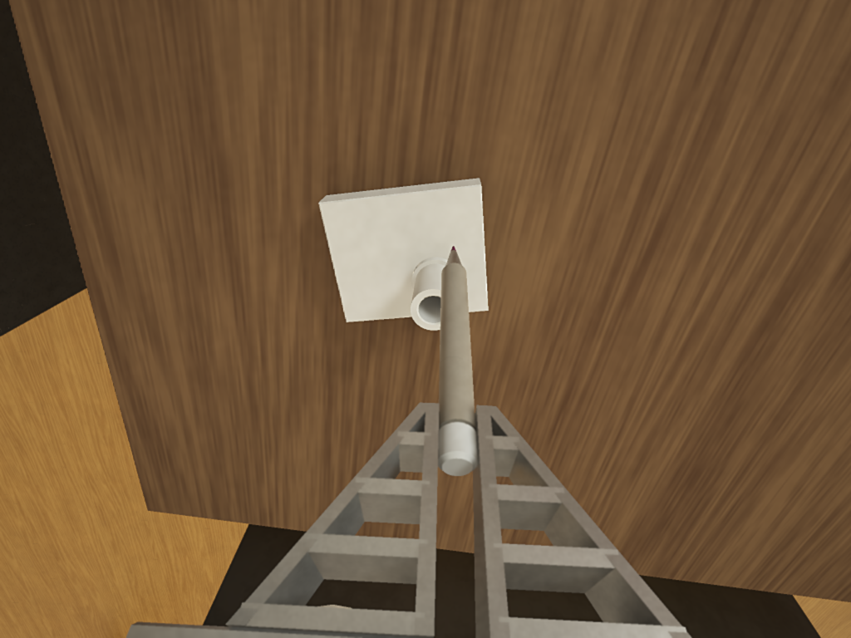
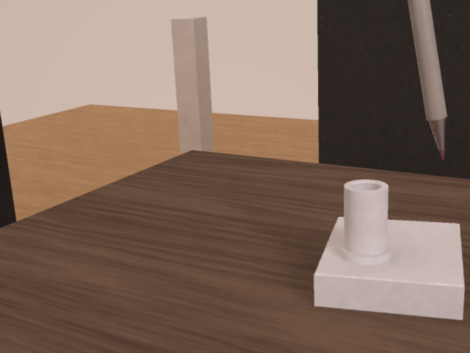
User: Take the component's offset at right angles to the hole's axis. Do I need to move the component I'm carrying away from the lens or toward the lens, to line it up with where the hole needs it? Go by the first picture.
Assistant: I need to move it away from the lens.

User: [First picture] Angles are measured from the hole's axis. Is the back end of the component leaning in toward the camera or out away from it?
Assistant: away

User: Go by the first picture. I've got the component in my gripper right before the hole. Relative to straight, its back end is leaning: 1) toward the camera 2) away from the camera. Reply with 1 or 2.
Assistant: 2

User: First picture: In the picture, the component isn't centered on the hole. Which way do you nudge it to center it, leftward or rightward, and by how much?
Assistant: Leftward, 6.9 mm

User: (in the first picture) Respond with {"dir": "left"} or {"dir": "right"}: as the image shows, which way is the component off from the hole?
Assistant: {"dir": "right"}
